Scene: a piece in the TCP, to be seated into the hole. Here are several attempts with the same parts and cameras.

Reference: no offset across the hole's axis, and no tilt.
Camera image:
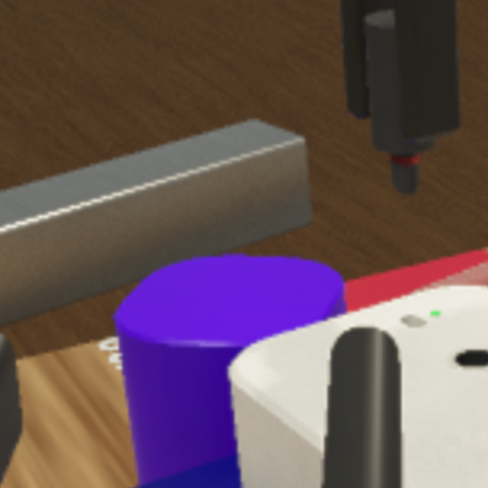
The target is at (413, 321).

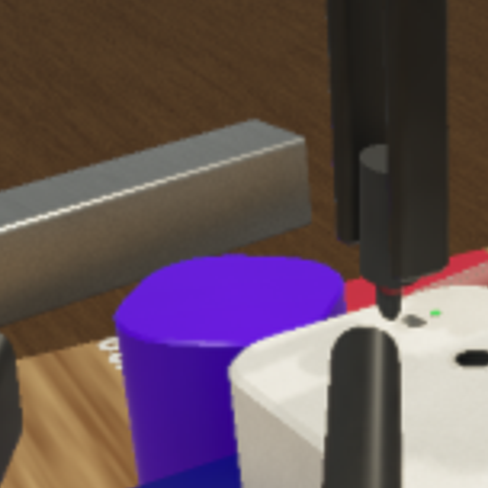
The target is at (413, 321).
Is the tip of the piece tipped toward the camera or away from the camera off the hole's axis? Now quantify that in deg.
6° away
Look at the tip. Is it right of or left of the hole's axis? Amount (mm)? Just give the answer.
4 mm left
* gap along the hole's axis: 3 mm

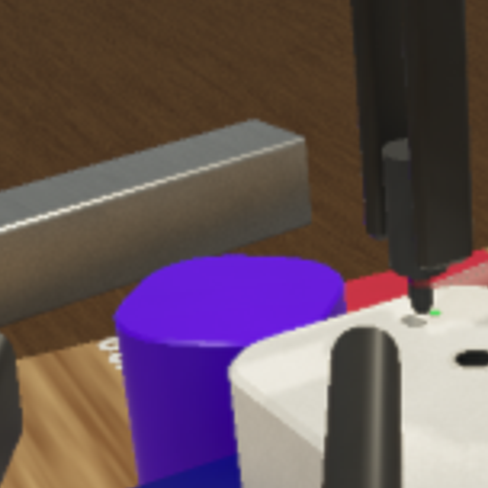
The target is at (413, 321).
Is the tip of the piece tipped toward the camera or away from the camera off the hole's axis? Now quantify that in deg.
0°
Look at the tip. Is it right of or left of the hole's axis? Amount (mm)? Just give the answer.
2 mm right
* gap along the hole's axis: 3 mm

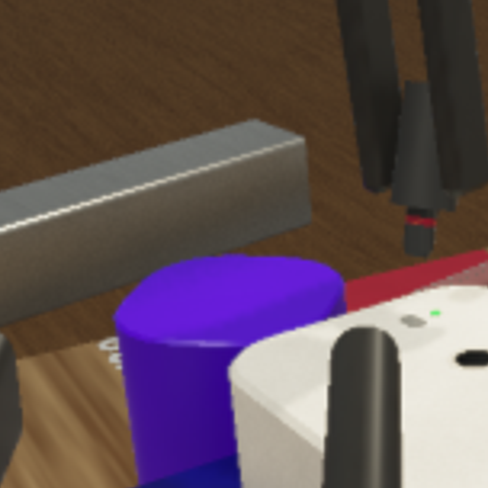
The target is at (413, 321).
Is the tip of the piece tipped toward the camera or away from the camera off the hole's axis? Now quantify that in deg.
19° toward
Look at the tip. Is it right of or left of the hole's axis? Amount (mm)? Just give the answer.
1 mm right
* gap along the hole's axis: 12 mm

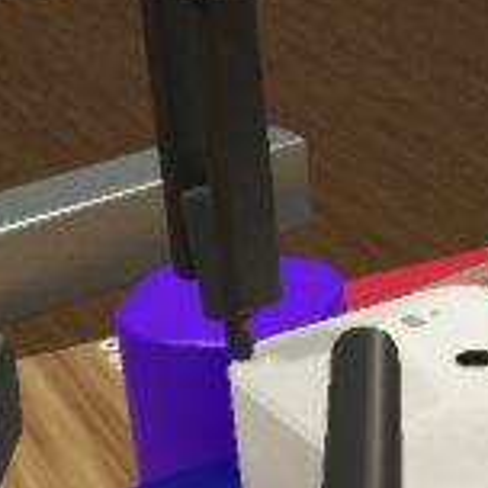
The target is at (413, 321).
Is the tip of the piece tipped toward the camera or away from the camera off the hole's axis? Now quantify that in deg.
8° toward
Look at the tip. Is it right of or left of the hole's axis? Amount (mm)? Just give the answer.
29 mm left
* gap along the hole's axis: 0 mm

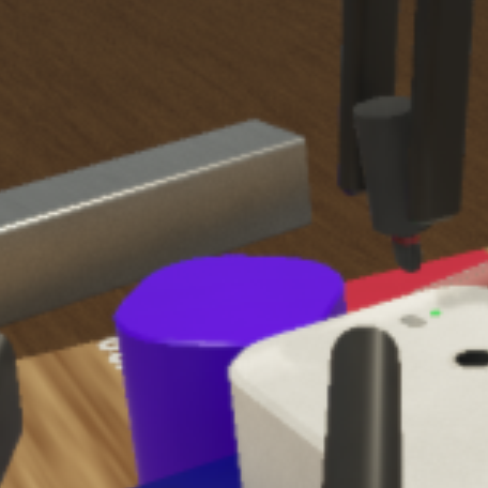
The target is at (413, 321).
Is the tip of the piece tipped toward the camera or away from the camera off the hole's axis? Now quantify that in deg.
1° away
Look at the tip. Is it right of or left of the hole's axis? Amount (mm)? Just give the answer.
0 mm
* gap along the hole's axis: 10 mm

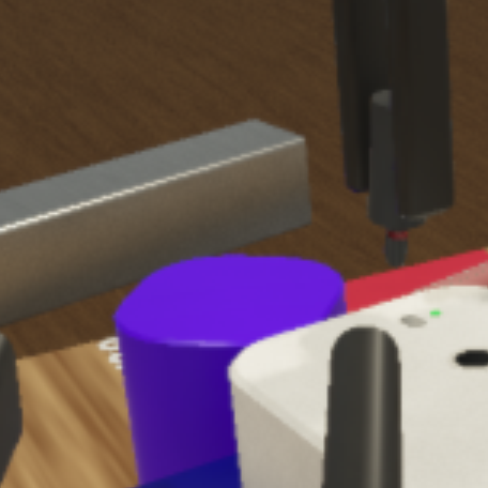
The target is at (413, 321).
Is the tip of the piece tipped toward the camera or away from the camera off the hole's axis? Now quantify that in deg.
1° toward
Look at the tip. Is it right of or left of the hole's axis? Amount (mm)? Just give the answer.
3 mm left
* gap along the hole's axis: 10 mm

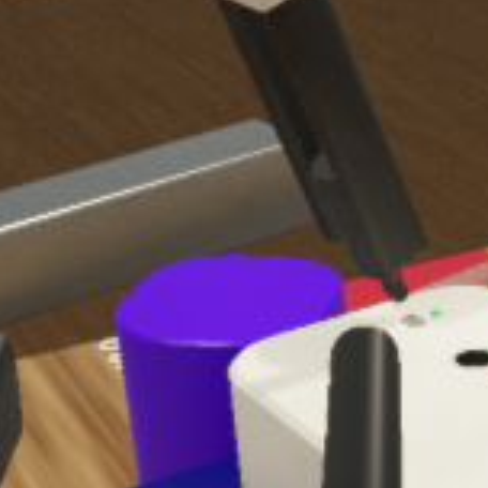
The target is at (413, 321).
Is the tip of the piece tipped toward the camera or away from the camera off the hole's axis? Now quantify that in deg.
11° away
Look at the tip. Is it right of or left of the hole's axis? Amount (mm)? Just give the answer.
2 mm left
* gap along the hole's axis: 4 mm
